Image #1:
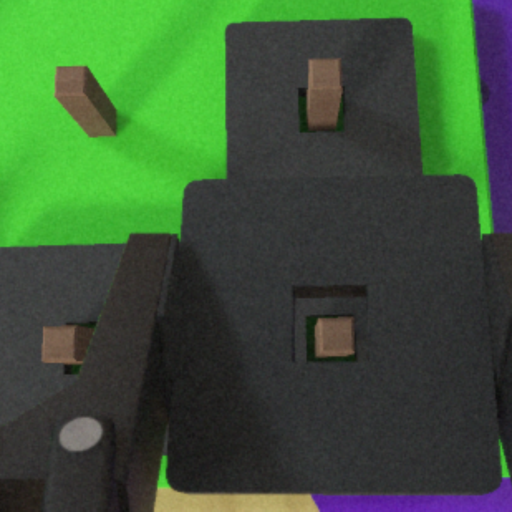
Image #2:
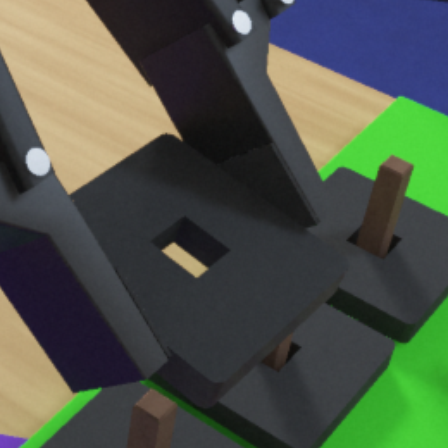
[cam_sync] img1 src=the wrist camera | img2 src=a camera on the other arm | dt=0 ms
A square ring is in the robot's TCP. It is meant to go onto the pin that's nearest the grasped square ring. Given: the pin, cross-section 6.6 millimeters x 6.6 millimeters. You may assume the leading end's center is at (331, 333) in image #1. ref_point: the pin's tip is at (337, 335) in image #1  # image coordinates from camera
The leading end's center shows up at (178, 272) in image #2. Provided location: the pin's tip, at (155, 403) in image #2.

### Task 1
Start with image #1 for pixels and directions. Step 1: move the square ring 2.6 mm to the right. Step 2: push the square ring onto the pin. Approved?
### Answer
Not yet. Tilt the square ring's back end 4° to the right and 9° toward the bottom of the picture, pivoting on its leading end. Then make that move, and guide it straight on.
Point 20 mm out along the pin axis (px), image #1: (342, 330)
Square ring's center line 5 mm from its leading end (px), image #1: (330, 326)
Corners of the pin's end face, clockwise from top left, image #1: (322, 320), (350, 320), (352, 349), (323, 350)
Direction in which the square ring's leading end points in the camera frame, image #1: [0.07, 0.42, 0.90]
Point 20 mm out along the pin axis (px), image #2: (166, 337)
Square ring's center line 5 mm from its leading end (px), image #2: (186, 254)
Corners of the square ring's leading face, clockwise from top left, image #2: (10, 255), (157, 156), (339, 289), (204, 413)
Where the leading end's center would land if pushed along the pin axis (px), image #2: (158, 393)
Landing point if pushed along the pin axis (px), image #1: (323, 341)
